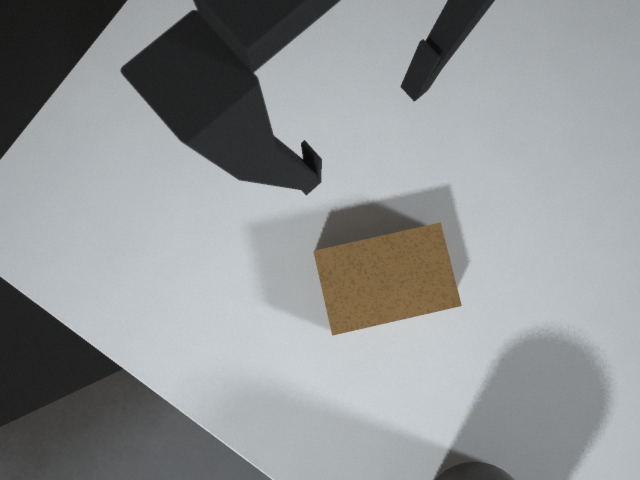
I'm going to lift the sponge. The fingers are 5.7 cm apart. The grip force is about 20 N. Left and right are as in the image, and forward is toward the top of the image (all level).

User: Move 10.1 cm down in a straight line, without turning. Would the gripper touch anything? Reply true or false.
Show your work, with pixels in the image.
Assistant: Path of the gripper's tip: [361, 134] to [346, 183]
Height above the table: 13.7 cm to 3.6 cm
Nothing is in the way.
Answer: false
